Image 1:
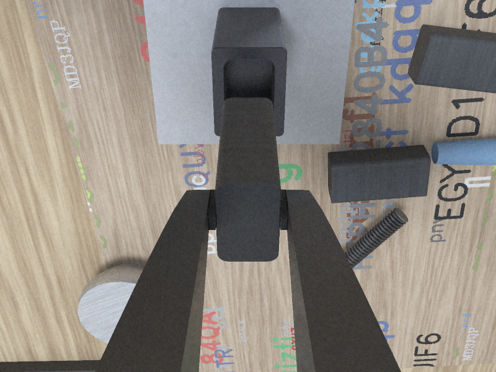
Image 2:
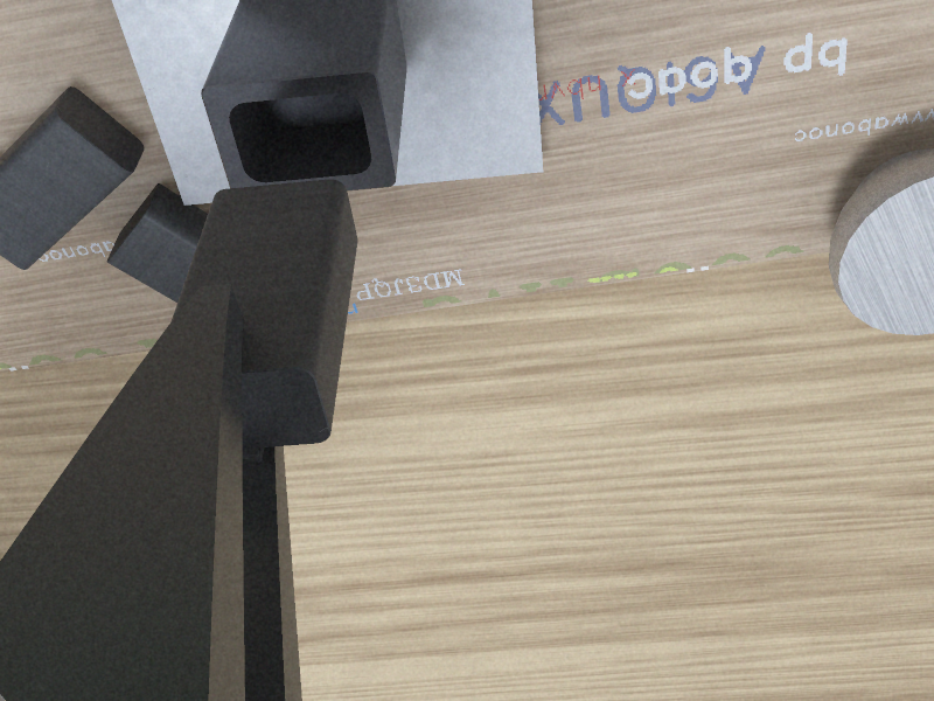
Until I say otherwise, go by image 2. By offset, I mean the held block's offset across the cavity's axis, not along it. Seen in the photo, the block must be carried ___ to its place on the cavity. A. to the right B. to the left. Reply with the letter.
B
